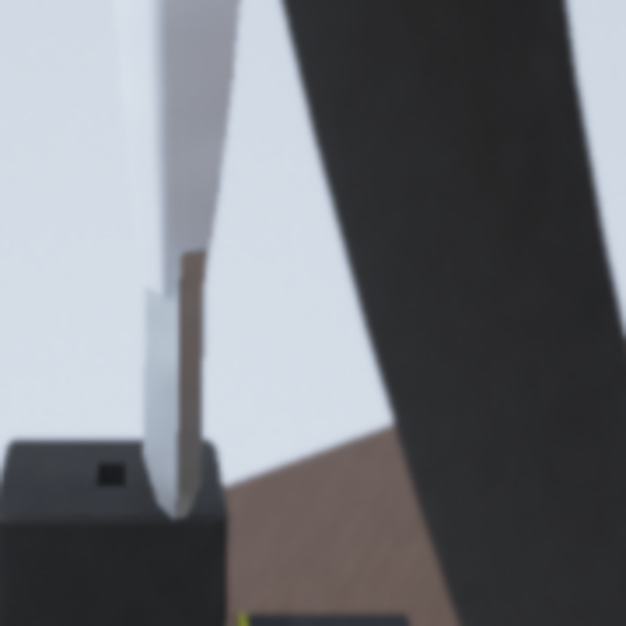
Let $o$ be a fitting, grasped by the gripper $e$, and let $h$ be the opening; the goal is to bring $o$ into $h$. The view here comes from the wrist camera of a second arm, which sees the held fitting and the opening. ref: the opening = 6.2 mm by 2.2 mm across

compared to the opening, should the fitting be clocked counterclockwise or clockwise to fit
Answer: clockwise

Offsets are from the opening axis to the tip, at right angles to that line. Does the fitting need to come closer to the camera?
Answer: No.

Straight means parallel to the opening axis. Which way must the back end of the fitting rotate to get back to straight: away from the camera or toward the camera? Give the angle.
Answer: Away from the camera, 6.0°

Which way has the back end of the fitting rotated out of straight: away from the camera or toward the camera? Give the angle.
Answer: Toward the camera, 6.0°
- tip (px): [171, 510]
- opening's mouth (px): [110, 473]
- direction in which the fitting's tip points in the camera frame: [0.00, 0.88, 0.47]
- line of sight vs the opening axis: 73.6 deg
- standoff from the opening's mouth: 0.0003 m
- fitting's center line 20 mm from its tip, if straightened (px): [174, 208]
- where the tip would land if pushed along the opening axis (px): [171, 514]
